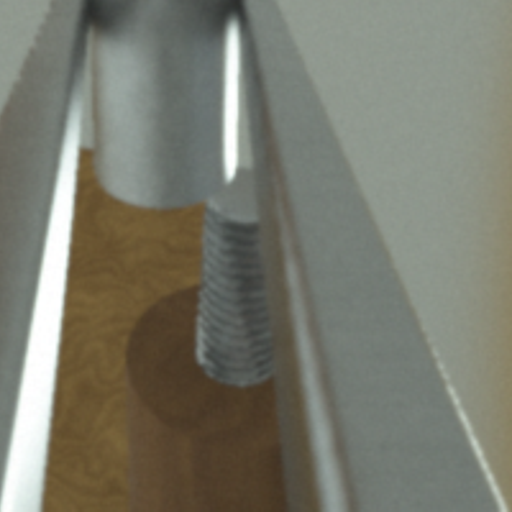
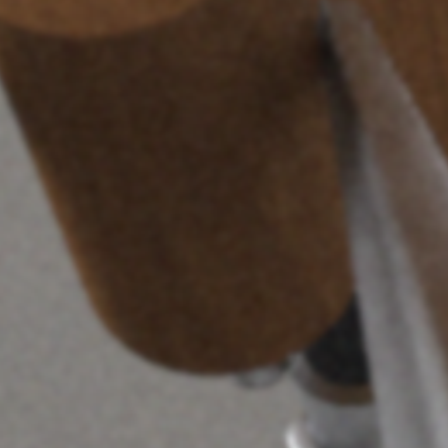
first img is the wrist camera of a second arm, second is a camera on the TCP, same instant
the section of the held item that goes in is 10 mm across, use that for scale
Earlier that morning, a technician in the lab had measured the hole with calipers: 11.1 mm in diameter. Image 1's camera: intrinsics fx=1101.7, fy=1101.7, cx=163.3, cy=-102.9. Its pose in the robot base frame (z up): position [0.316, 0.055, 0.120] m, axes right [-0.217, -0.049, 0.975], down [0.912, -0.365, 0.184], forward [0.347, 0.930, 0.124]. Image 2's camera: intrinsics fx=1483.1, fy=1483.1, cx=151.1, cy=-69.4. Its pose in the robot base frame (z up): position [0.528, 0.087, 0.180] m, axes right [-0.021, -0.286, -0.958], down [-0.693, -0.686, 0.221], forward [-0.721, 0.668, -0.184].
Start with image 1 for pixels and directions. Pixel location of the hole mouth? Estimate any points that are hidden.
[163, 164]
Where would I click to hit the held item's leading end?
[249, 191]
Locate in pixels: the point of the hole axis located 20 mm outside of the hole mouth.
[163, 310]
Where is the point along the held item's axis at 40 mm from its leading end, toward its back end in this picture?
[229, 461]
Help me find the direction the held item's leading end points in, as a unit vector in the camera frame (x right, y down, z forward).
[0.03, -0.93, -0.35]
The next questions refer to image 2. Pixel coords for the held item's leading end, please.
[256, 345]
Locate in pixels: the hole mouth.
[351, 337]
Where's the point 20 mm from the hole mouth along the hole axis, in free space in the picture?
[324, 248]
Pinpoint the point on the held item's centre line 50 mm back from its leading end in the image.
[167, 76]
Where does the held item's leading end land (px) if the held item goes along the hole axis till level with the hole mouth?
[264, 363]
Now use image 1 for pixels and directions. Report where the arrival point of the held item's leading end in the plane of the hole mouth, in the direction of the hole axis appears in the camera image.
[250, 157]
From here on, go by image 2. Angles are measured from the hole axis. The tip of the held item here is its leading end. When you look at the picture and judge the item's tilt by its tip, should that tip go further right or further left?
The tip should go further right.
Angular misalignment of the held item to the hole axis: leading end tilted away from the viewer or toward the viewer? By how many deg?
Away, 0.5°
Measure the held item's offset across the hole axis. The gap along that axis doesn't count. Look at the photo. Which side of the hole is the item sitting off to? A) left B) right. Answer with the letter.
A
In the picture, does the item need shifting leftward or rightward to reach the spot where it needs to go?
It needs shifting rightward.
